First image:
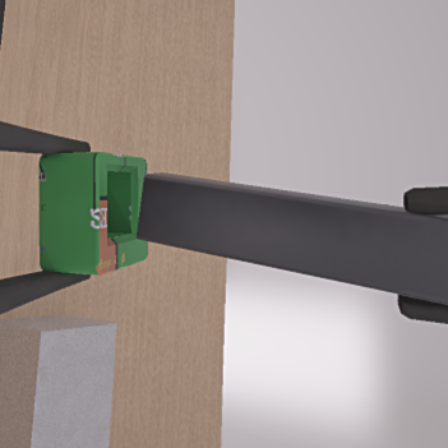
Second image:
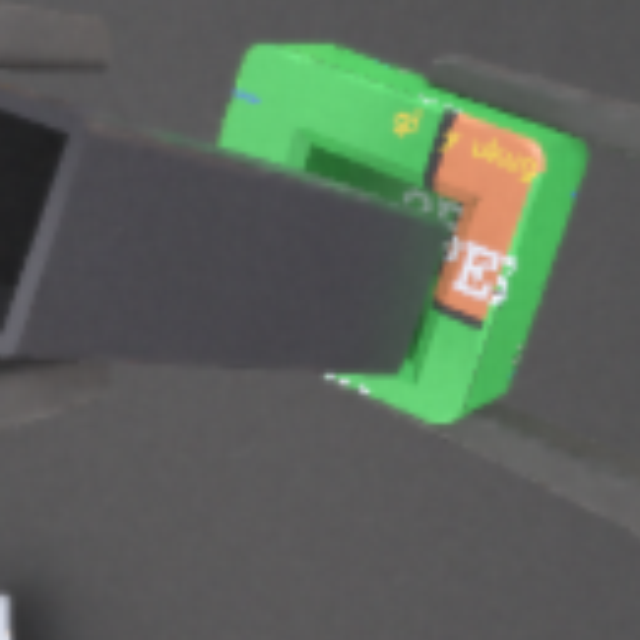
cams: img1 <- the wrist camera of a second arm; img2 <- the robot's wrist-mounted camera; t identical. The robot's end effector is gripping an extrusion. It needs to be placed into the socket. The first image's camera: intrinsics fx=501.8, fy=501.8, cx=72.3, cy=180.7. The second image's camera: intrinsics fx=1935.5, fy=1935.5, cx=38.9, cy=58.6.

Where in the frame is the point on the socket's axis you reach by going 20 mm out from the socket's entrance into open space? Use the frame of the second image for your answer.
x=293, y=269
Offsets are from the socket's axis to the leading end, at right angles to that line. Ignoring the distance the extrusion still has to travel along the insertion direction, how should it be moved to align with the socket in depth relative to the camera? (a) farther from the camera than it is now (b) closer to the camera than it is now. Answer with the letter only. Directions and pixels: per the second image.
a
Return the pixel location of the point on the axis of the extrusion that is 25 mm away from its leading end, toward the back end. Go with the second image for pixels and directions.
x=268, y=258
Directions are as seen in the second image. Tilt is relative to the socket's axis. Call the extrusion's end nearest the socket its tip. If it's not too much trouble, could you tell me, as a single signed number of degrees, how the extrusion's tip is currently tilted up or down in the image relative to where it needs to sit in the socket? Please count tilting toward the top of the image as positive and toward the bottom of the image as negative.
-9.0°
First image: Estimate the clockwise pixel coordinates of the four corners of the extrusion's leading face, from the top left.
x=144, y=174, x=164, y=172, x=156, y=231, x=135, y=240
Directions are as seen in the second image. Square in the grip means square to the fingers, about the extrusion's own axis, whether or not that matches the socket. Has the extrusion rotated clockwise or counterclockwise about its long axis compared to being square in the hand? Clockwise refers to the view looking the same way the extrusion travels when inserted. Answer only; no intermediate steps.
clockwise
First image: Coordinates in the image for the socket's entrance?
x=123, y=203
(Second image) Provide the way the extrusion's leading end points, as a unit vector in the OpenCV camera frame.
[0.49, 0.16, 0.86]
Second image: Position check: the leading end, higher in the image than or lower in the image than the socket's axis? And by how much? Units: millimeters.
lower, 2.1 mm
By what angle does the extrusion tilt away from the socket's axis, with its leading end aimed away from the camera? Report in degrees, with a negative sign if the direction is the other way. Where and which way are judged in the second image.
3.2
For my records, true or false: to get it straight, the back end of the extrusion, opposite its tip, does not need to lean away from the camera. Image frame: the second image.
False
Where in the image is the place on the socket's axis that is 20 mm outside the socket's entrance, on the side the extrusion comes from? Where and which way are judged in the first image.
x=182, y=204
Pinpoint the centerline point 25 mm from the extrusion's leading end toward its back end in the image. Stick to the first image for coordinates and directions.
x=231, y=218
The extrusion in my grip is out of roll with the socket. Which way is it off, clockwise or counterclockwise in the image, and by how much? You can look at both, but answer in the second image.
Counterclockwise, by 2.8°.
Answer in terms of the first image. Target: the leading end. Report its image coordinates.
x=150, y=204
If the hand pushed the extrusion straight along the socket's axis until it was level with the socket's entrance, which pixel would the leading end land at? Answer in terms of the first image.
x=119, y=204
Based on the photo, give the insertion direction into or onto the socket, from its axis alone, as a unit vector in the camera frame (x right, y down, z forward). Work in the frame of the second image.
[0.50, -0.01, 0.86]
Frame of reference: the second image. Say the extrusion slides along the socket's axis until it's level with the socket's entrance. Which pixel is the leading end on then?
x=379, y=264
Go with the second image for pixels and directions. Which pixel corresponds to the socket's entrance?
x=355, y=253
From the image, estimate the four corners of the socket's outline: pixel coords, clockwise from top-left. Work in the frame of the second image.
x=305, y=144, x=460, y=204, x=406, y=366, x=255, y=299
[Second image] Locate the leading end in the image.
x=348, y=272
